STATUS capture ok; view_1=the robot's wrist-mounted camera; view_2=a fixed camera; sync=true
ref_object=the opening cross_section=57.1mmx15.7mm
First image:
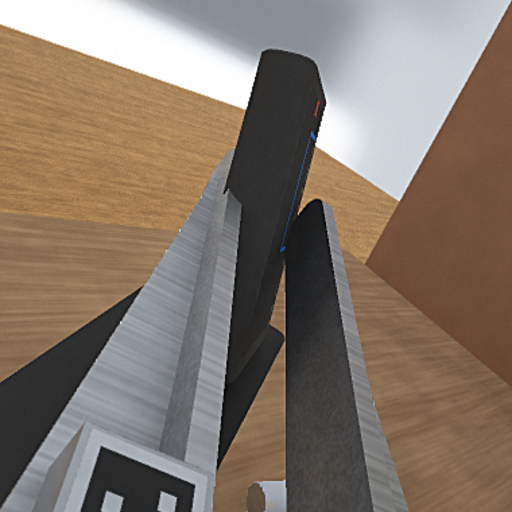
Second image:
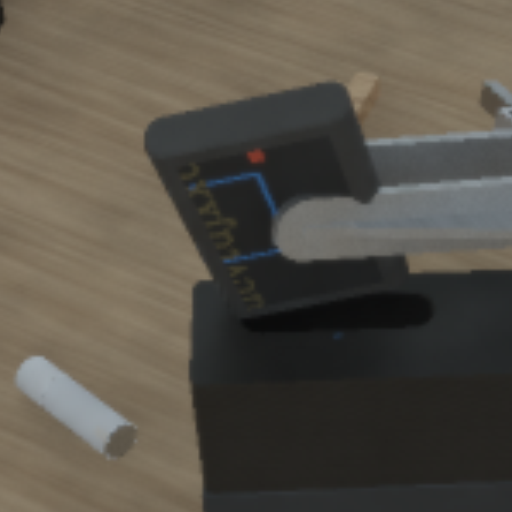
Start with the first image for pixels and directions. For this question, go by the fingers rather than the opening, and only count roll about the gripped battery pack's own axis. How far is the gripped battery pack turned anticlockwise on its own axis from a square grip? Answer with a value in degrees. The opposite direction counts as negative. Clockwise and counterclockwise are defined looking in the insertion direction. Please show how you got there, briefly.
Across its lower end, its midline runs from [206, 341] to [250, 356]
Square in the fingers, that would run from [205, 344] to [249, 352]
So it's rolled about 26° clockwise
Answer: -26
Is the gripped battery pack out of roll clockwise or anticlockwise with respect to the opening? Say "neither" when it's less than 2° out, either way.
neither
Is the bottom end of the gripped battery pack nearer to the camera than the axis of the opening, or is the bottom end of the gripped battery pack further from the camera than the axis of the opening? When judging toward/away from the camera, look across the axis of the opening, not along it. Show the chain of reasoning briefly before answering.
The first image: lower end at [227, 348], opening at [197, 369]
The second image: lower end at [318, 285], opening at [336, 311]
Let g be the gap along the axis, d the offset away from the first image's camera, and s the offset to the right in the first image
s ≈ 4.6 mm
In the first image it looks 8.3 mm out along the axis: 0.83 g + 0.56 d - 0.01 s = 8.3
In the second image it looks -5.2 mm across the axis (right is positive): -1.0 d - 0.1 s = -5.2
Solving: g = 6.9 mm, d = 4.7 mm
Answer: further
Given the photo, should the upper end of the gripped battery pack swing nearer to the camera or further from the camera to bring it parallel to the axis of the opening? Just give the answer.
nearer
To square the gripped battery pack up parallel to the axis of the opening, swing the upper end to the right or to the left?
right
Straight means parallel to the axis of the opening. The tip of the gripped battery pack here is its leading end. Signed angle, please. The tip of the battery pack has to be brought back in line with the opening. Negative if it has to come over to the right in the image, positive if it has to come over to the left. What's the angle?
13°
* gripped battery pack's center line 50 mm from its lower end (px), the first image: [275, 170]
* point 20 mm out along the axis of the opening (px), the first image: [229, 307]
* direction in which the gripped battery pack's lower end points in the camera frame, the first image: [-0.26, 0.96, -0.10]
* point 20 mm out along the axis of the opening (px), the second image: [334, 258]
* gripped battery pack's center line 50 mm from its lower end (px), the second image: [273, 181]
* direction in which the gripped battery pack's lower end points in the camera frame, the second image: [0.16, 0.46, 0.88]
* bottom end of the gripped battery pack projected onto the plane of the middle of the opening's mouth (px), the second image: [319, 302]
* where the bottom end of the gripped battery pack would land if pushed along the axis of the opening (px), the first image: [217, 368]
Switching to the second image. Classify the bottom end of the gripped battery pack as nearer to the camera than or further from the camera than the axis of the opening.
further
